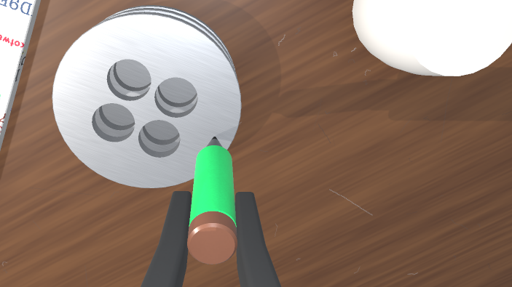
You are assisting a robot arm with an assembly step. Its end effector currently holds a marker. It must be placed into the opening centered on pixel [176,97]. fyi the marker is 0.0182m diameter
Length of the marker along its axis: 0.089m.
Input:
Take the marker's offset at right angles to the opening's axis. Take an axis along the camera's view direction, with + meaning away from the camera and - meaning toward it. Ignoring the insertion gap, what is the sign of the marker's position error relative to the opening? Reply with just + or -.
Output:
+
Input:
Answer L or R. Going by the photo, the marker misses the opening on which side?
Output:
R
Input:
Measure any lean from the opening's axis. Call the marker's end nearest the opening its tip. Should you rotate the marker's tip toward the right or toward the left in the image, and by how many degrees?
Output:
Toward the left, 2°
